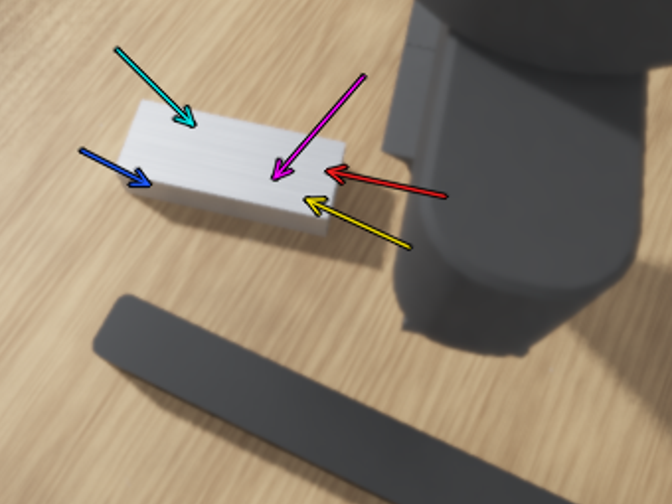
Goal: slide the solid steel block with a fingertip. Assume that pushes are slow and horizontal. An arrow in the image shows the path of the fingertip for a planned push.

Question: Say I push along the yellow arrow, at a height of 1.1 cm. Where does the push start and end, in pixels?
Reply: From (409, 247) to (307, 199)

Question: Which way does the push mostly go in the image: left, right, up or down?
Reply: left

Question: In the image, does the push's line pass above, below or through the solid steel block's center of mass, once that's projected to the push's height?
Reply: Through it

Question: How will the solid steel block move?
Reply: It slides along with almost no turn.
